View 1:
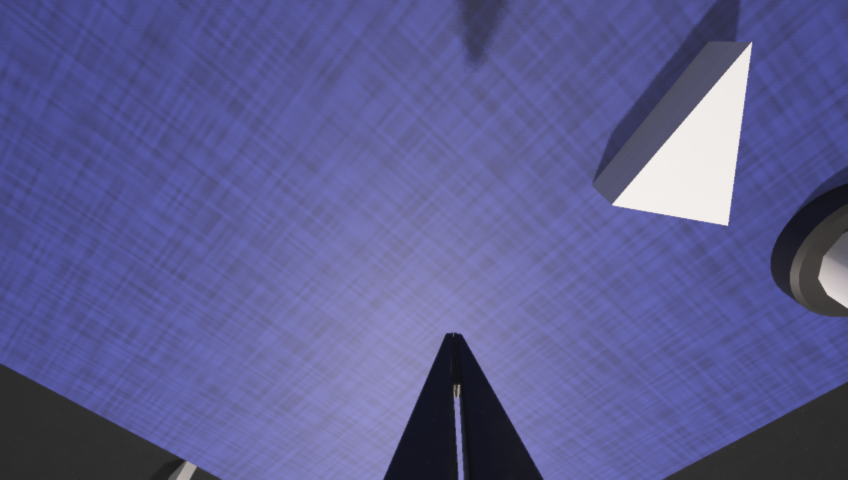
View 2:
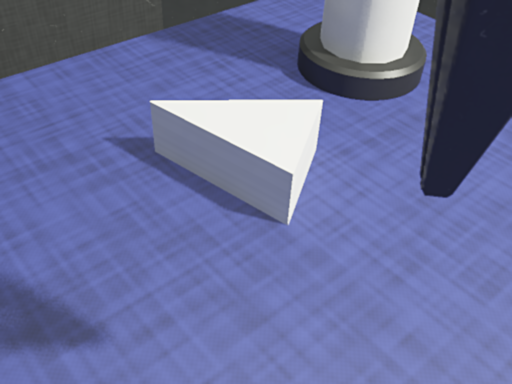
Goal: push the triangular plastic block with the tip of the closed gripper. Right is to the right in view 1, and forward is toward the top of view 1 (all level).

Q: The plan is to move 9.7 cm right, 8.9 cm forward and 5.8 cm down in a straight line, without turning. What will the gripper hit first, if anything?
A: Nothing
